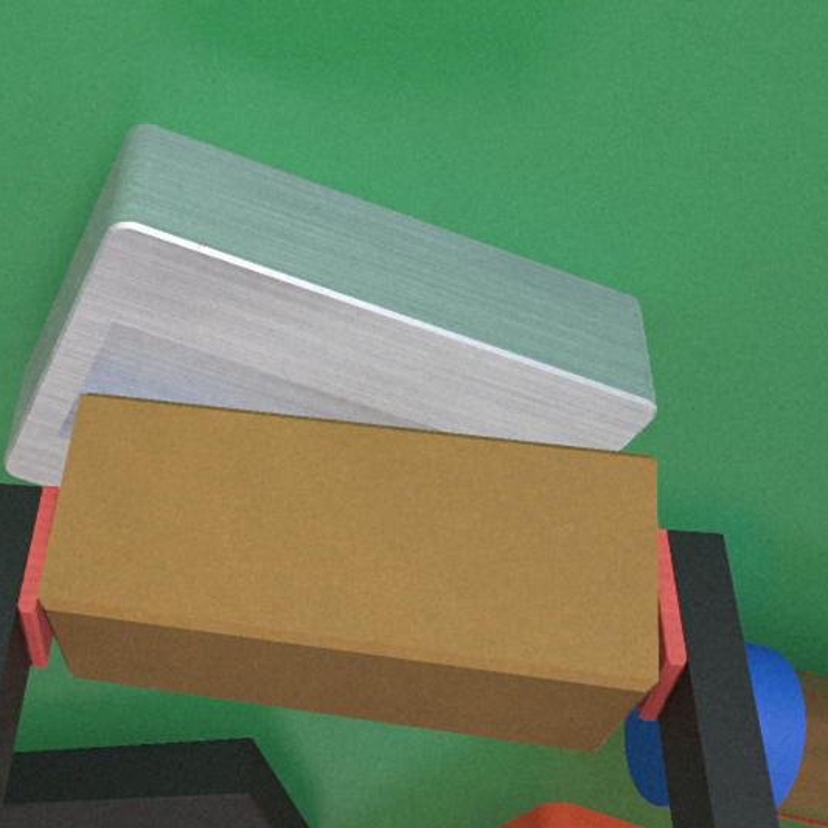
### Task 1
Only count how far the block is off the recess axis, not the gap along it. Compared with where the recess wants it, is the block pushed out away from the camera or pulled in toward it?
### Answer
Pulled in
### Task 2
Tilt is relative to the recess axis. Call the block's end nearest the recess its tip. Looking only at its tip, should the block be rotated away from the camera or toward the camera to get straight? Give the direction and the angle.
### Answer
Away from the camera, 13°
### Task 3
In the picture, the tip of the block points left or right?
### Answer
right
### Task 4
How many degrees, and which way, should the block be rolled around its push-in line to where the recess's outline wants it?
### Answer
22° clockwise.
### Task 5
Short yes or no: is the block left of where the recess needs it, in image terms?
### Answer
No
